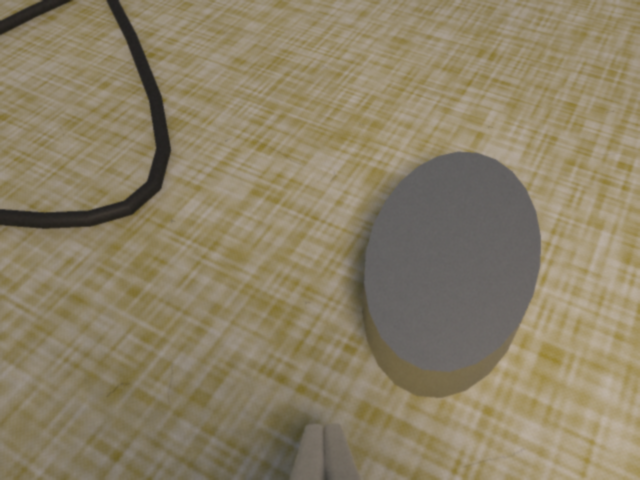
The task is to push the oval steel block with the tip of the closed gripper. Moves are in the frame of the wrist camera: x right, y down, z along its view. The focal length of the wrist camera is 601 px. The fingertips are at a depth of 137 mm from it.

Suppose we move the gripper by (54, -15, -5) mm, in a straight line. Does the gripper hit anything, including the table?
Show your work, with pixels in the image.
Path of the gripper's tip: (324, 467) to (569, 407)
Height above the table: 9 mm to 22 mm
Nothing is in the way.
Answer: No.

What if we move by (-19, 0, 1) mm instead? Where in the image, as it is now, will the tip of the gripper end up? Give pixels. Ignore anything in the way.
(242, 466)
